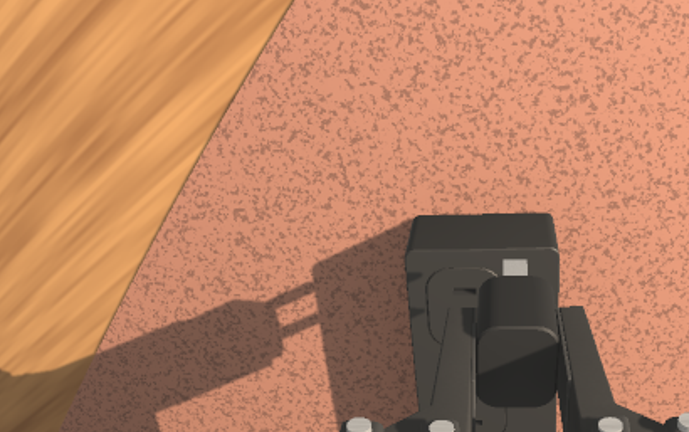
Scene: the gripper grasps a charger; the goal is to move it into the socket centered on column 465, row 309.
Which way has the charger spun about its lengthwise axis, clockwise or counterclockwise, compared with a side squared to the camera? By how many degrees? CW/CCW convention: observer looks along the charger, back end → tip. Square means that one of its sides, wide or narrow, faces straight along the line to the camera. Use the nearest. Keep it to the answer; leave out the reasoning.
clockwise, 2°
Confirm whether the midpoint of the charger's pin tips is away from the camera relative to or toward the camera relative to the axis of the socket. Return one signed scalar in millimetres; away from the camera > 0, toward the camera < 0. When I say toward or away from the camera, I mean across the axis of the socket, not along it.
-22.1
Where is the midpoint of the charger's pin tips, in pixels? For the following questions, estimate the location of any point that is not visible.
(514, 281)
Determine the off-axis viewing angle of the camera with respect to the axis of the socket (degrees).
33°
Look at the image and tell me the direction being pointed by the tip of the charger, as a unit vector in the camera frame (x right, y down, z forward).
[0.02, -0.30, 0.95]
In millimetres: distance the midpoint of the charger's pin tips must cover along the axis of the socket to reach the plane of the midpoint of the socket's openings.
20.3 mm
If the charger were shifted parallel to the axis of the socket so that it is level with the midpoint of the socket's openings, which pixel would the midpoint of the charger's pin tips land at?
(512, 246)
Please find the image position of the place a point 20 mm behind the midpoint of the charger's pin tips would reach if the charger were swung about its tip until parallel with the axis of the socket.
(516, 322)
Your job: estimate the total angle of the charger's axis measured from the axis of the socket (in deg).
2°
